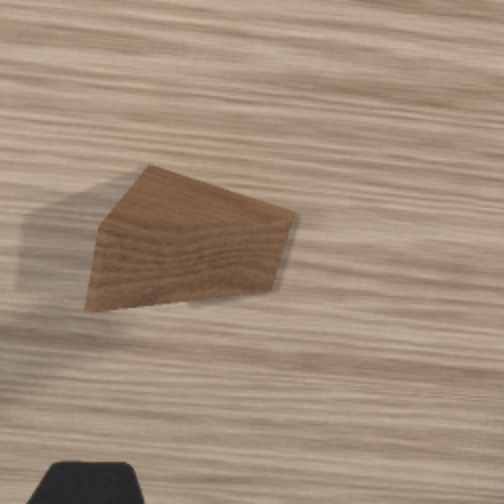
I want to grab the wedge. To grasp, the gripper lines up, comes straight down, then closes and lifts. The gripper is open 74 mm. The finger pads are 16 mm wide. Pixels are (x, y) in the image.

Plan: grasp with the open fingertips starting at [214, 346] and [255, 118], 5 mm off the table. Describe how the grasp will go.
It's held firmly, and lifts cleanly.
